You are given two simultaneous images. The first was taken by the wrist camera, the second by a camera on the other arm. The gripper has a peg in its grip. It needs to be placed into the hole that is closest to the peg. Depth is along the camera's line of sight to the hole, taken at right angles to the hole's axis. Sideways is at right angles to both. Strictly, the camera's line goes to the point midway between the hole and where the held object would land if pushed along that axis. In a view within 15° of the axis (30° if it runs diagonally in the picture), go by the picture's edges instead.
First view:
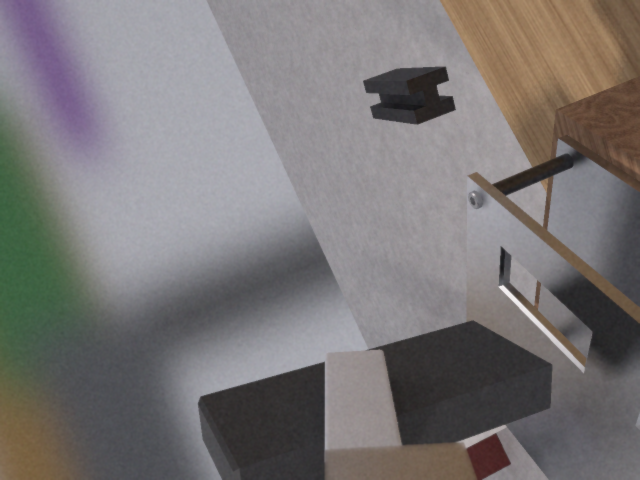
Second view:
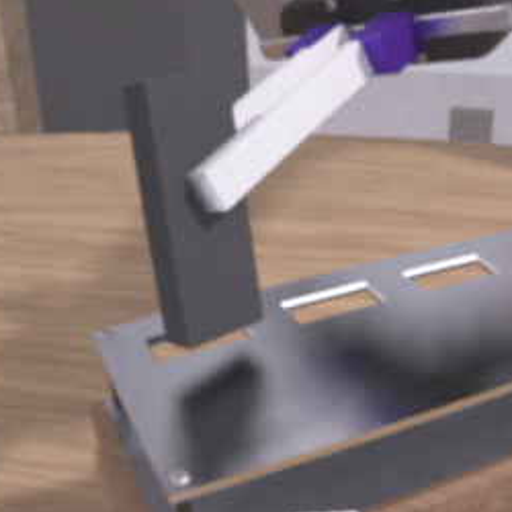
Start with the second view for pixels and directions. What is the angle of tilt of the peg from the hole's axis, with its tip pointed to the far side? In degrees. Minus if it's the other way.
-14.4
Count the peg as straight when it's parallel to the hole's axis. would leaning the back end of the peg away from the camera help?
no
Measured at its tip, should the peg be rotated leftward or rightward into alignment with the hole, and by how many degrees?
Leftward, 3.6°
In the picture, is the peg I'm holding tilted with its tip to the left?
No
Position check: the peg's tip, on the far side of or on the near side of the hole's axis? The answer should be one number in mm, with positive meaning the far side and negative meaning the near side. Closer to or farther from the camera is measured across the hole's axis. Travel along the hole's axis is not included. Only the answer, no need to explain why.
-15
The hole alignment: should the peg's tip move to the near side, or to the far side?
far side
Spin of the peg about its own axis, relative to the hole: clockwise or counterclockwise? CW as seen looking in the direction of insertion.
counterclockwise
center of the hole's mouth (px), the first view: (540, 306)
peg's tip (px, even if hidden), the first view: (512, 360)
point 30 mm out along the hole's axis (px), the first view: (450, 349)
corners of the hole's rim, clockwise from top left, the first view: (502, 250), (589, 331), (581, 368), (500, 286)
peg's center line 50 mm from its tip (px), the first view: (364, 406)
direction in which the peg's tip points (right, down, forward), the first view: [0.91, -0.18, 0.38]
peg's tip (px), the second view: (216, 333)
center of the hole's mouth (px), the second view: (199, 337)
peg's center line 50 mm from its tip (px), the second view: (193, 194)
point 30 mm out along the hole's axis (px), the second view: (191, 266)
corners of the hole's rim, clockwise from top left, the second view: (147, 340), (236, 316), (252, 335), (159, 360)
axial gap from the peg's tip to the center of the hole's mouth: 10 mm
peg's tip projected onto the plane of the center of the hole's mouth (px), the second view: (218, 357)
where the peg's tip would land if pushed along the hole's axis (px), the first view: (540, 346)
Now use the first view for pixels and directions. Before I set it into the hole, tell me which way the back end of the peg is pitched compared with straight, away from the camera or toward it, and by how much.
Toward the camera by 13.0°
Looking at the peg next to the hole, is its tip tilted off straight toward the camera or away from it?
Its tip is tilted off away from the camera.
